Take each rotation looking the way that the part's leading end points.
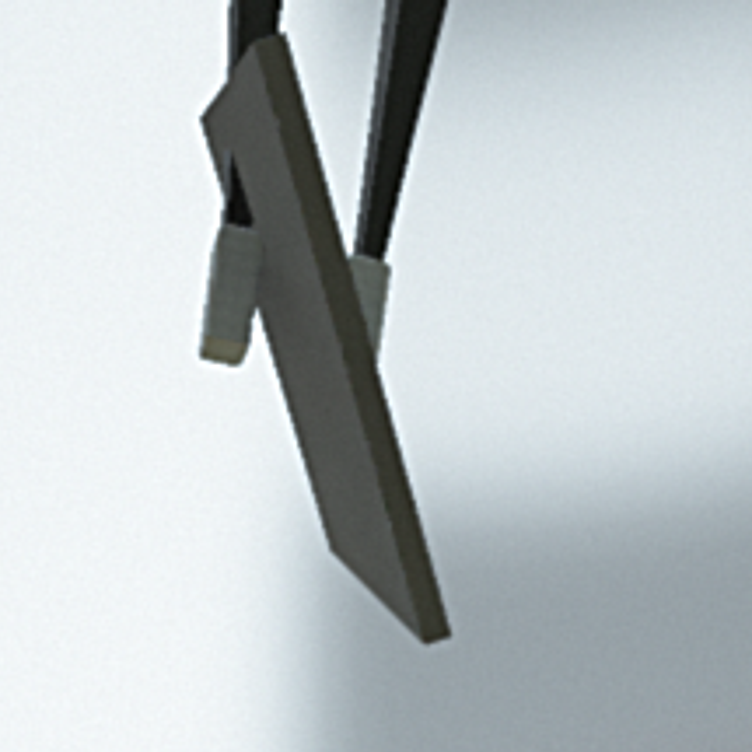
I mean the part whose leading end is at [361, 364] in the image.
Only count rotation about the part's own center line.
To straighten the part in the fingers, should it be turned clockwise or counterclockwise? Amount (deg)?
counterclockwise, 29 degrees

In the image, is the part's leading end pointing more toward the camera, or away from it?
toward

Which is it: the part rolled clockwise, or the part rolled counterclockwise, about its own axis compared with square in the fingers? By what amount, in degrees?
clockwise, 29 degrees
